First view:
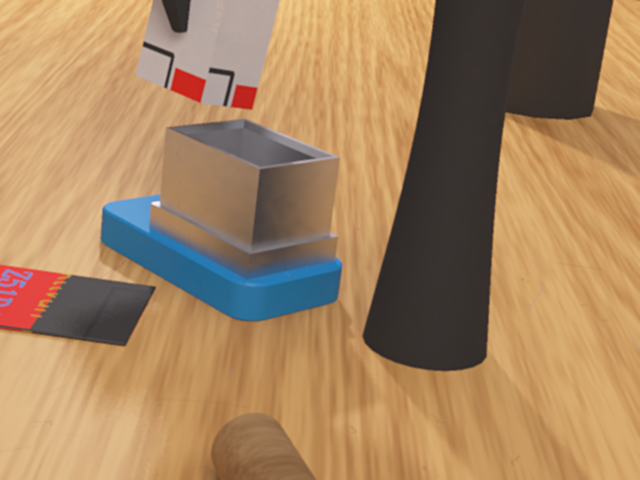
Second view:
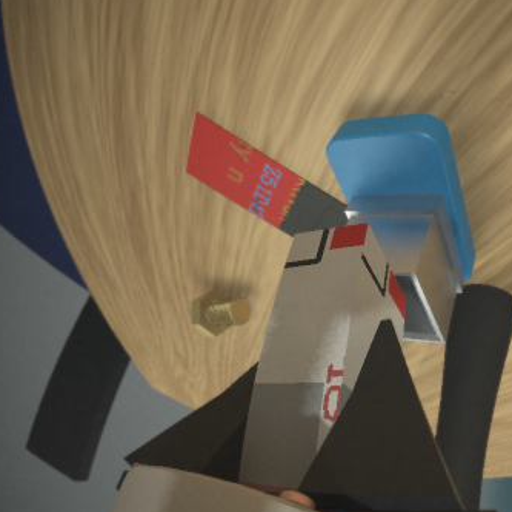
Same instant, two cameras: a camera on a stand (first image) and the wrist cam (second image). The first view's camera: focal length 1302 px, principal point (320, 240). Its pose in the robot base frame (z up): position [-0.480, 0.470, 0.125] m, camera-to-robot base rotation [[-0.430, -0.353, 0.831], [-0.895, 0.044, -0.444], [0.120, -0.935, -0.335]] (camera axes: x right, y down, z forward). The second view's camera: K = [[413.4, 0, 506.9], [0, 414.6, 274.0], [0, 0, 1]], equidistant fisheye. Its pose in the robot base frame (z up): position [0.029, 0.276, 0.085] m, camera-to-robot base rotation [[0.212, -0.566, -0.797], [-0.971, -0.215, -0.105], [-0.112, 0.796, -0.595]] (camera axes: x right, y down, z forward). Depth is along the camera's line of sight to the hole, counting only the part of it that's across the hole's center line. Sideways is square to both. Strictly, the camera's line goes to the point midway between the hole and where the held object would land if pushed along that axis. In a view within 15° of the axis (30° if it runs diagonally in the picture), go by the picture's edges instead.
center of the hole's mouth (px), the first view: (252, 142)
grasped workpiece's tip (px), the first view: (193, 92)
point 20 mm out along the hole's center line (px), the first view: (258, 81)
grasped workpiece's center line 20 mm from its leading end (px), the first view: (207, 35)
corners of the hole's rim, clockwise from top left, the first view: (181, 129), (244, 122), (324, 155), (261, 164)
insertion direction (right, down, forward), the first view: [-0.12, 0.93, 0.33]
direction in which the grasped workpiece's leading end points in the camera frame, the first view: [-0.25, 0.94, 0.22]
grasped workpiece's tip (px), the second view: (353, 269)
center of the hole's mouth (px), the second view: (389, 310)
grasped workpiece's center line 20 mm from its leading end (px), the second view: (343, 327)
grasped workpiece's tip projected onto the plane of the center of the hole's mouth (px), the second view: (361, 250)
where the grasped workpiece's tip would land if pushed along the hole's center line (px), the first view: (191, 113)

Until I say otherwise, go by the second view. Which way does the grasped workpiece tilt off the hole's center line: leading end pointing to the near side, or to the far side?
far side

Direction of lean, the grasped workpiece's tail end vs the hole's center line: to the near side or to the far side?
near side

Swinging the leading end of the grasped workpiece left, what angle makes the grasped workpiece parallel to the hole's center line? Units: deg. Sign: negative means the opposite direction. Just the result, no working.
-9

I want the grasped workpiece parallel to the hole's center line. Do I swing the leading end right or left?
right

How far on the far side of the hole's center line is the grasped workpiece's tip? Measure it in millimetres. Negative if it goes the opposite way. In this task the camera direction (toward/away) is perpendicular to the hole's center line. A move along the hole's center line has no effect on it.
-30.8
